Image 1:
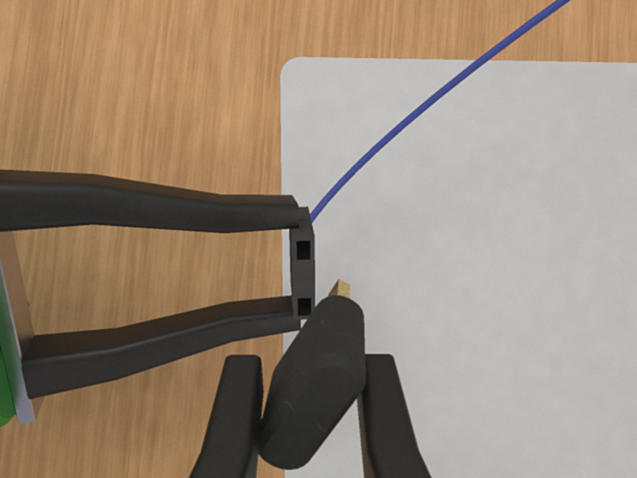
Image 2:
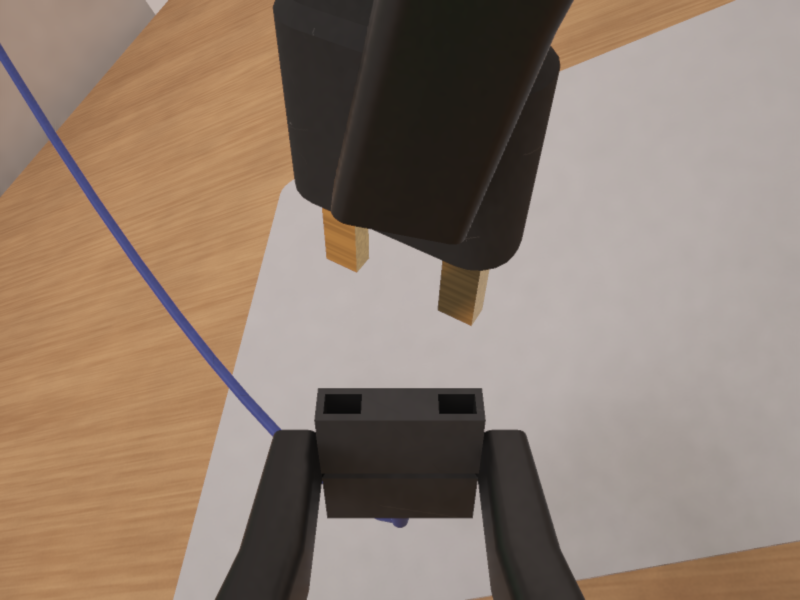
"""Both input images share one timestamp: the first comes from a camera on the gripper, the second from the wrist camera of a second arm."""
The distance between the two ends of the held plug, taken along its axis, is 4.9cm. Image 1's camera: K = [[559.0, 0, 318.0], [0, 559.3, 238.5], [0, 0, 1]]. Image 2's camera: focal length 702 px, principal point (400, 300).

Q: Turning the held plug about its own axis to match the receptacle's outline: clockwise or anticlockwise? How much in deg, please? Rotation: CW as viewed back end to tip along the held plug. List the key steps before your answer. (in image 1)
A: Across its tip, its midline runs from (315, 312) to (326, 318)
Matched to the receptacle, that would run from (314, 315) to (327, 316)
So it's rolled about 30° clockwise
=> 30 degrees anticlockwise

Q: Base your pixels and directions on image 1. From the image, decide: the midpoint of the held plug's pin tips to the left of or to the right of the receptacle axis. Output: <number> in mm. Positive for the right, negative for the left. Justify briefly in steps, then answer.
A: Tip at (320, 315), receptacle at (304, 279)
Gap along the axis ≈ 27.1 mm
Pushed straight in, it lands at (314, 279)
Its miss has a component of 10.1 px to the right
Scale that way ≈ 2.81 px/mm
Offset = 10.1 / 2.81 = 3.6 mm
=> 3.6

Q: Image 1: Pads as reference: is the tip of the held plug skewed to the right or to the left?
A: Right

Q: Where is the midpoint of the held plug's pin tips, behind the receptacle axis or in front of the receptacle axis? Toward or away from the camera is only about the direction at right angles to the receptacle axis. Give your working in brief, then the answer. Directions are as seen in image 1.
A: Image 1: tip at (320, 315), receptacle at (304, 279)
Image 2: tip at (402, 285), receptacle at (400, 403)
Let g be the gap along the axis, d the offset away from image 1's camera, and s the offset to the right in image 1
s ≈ 3.6 mm
In image 1 it looks 12.0 mm out along the axis: 0.42 g + 0.91 d - 0.02 s = 12.0
In image 2 it looks 19.9 mm out along the axis: 0.63 g + 0.11 d + 0.77 s = 19.9
Solving: g = 27.1 mm, d = 0.8 mm
=> Behind

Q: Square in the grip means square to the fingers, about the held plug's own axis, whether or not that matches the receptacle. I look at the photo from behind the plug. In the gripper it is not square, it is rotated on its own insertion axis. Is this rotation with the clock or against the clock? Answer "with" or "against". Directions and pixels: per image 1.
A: with

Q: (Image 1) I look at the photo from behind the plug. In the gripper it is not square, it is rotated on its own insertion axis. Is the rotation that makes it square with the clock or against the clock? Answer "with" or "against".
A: against
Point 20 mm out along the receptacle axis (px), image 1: (307, 304)
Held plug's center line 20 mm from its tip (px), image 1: (316, 351)
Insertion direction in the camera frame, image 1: [-0.08, -0.35, 0.93]
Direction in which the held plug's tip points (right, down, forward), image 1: [0.06, -0.37, 0.93]
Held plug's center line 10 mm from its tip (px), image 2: (403, 244)
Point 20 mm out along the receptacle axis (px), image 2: (400, 330)
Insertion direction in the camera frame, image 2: [0.00, 0.74, 0.68]
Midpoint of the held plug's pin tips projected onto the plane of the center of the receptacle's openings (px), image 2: (401, 389)
